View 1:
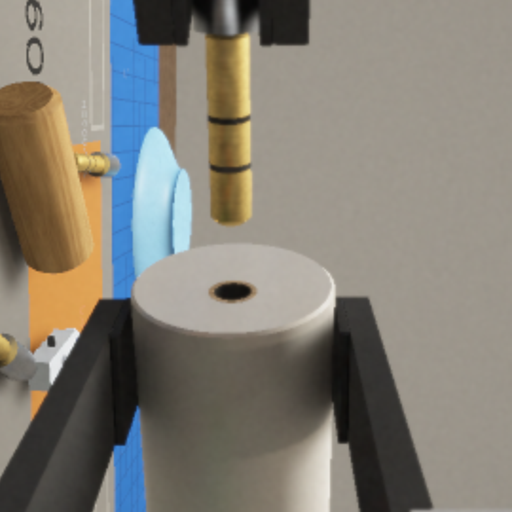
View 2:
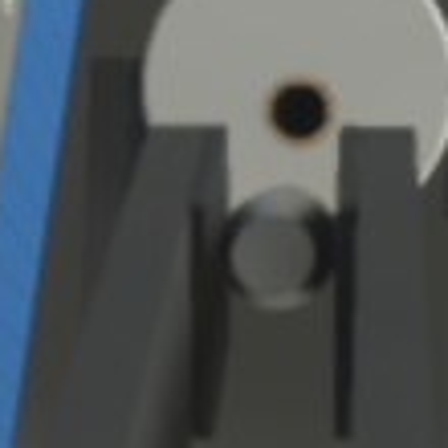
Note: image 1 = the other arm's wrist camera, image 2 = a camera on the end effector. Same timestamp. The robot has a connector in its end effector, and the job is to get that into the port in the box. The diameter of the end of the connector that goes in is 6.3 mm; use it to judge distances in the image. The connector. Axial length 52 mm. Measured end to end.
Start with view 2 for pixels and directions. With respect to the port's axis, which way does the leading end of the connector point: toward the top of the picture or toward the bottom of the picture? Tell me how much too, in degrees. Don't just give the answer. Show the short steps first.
Leading end at (297, 223)
50 mm back along its center line: (274, 253)
If it were straight, that would be at (273, 257)
The difference has a component of 3.3 px toward the top of the picture
At about 12.75 px/mm, that's 3.3 / 12.75 = 0.3 mm
Its tail end leans asin(0.3 / 50) = 0° that way
Final answer: 0°

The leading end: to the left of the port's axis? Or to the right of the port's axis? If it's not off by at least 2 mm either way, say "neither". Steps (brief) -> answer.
Leading end at (297, 223), port at (299, 111)
Gap along the axis ≈ 18.6 mm
Pushed straight in, it lands at (303, 215)
Its miss has a component of 4.9 px to the right
Scale that way ≈ 8.57 px/mm
Offset = 4.9 / 8.57 = 0.6 mm
Final answer: neither

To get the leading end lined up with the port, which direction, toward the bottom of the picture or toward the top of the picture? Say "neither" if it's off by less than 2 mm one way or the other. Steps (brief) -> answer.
Leading end at (297, 223), port at (299, 111)
Gap along the axis ≈ 18.6 mm
Pushed straight in, it lands at (303, 215)
Its miss has a component of 103.9 px toward the bottom of the picture
Scale that way ≈ 8.61 px/mm
Offset = 103.9 / 8.61 = 12.1 mm
Final answer: Up
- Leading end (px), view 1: (231, 221)
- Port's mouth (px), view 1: (232, 291)
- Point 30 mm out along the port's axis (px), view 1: (228, 129)
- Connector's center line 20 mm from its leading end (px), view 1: (228, 96)
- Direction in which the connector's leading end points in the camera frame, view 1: [0.00, 0.93, 0.36]
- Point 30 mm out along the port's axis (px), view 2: (288, 109)
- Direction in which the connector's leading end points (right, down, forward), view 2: [-0.03, 0.10, 0.99]
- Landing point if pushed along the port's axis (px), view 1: (233, 325)
